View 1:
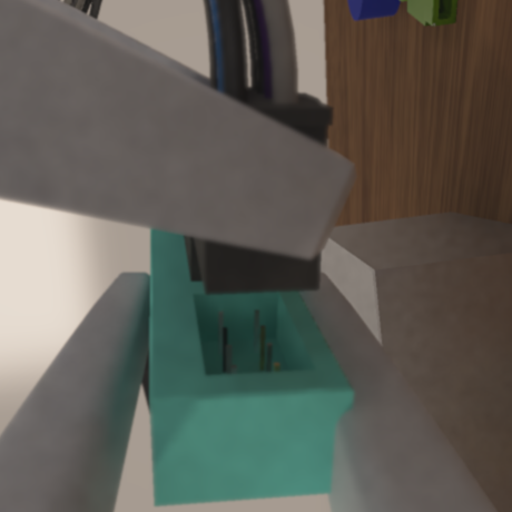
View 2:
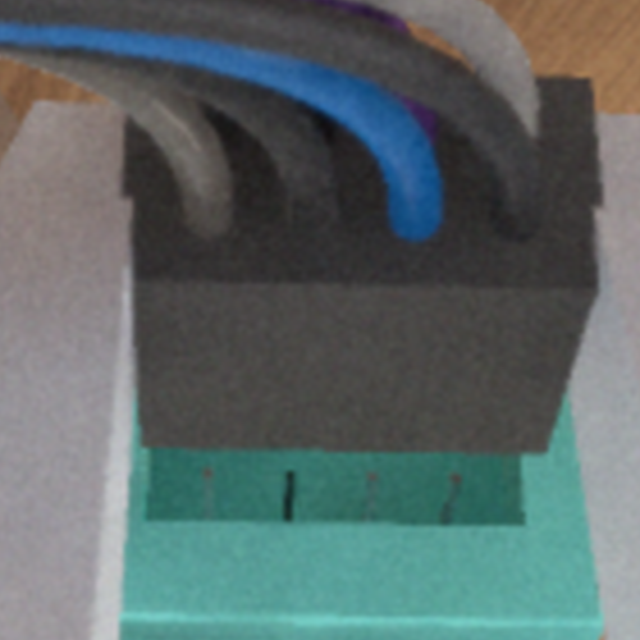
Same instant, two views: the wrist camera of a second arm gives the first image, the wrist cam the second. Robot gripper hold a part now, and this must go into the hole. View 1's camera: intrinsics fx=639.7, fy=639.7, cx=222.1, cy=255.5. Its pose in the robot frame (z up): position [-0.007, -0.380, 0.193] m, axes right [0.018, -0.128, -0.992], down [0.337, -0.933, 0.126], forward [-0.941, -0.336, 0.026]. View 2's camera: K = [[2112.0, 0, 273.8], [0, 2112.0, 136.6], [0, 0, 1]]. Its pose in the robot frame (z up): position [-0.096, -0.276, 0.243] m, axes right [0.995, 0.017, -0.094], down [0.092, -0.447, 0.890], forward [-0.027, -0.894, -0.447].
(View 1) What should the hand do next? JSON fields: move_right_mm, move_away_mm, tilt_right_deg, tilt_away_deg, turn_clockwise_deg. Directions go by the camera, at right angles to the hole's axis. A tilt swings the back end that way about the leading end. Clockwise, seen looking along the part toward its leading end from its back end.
{"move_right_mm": 0.0, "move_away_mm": 0.0, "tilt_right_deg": 0, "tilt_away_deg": 0, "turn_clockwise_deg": 0}
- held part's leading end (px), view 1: (247, 257)
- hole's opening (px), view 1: (246, 327)
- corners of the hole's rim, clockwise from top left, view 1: (192, 294), (278, 290), (316, 369), (205, 375)
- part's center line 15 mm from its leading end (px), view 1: (248, 154)
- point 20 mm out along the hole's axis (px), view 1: (248, 198)
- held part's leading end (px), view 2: (341, 356)
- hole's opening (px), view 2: (332, 429)
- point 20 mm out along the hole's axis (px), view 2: (348, 293)
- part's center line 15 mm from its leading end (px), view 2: (354, 243)
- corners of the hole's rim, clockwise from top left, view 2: (149, 336), (513, 342), (525, 526), (141, 520)
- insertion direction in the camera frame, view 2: [-0.03, 0.56, 0.83]
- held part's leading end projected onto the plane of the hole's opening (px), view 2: (333, 429)
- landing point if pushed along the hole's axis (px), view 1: (246, 327)
